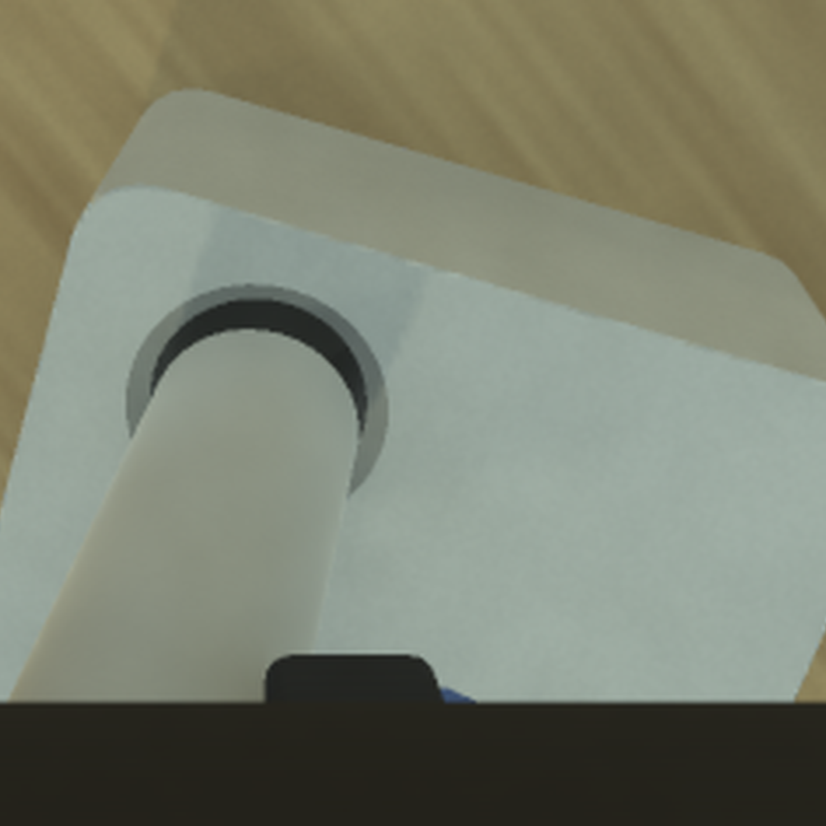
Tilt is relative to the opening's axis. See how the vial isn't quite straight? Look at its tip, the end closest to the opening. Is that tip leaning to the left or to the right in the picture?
Right
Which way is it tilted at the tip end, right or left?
right
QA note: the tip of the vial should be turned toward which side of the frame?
Left
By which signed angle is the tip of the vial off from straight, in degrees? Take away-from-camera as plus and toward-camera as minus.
-3°
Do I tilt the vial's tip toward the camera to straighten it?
No.
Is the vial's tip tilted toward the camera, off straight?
Yes.
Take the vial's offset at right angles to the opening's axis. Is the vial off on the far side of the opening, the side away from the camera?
Yes
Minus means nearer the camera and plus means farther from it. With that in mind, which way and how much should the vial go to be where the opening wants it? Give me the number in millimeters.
-1.0 mm
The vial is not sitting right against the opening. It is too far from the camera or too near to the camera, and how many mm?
Too far from the camera, by 1.0 mm.
